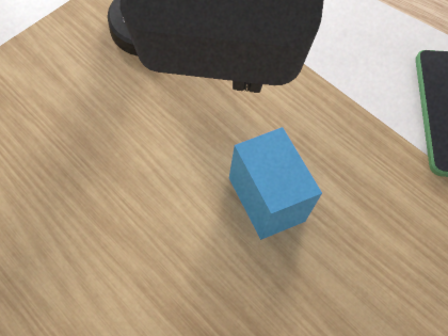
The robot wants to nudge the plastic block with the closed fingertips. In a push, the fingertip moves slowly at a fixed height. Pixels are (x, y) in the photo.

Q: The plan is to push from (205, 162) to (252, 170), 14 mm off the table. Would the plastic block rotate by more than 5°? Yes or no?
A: Yes
